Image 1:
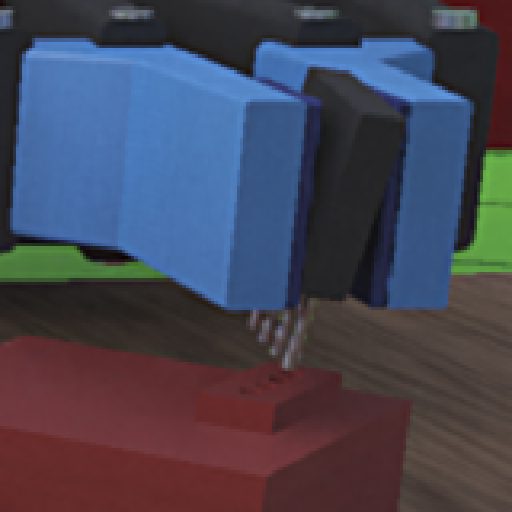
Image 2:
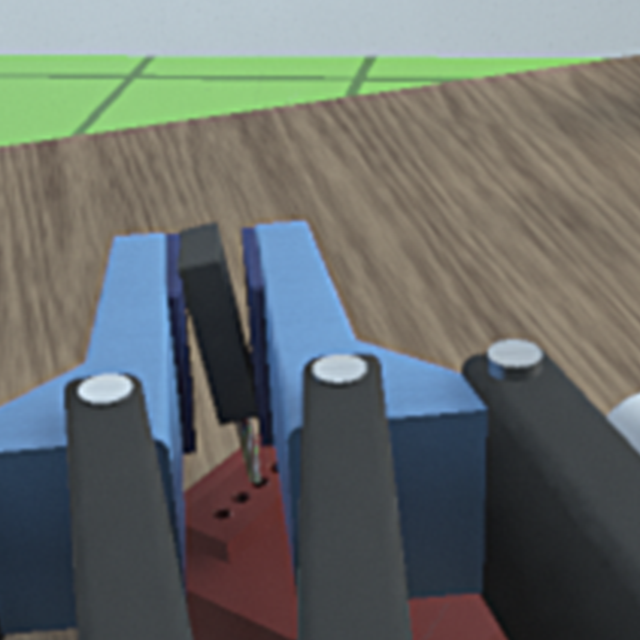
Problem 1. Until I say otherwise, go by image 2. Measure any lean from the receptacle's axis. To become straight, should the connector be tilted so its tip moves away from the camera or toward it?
It should be tilted so its tip moves away from the camera.
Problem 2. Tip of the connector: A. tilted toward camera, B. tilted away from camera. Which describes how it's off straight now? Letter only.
A
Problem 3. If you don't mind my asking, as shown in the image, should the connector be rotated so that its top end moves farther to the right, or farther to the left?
Its top end should move 8° farther to the right.
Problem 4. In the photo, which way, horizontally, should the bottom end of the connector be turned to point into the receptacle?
Left
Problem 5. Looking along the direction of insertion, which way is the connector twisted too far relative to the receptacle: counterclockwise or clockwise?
counterclockwise
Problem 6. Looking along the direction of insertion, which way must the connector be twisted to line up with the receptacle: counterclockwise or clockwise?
clockwise
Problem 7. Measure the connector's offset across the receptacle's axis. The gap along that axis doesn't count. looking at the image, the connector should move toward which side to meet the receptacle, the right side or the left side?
the left side
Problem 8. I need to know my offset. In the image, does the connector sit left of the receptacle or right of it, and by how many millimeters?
Right of it, 1 mm
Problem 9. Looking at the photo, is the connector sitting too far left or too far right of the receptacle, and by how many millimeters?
Too far right, 1 mm
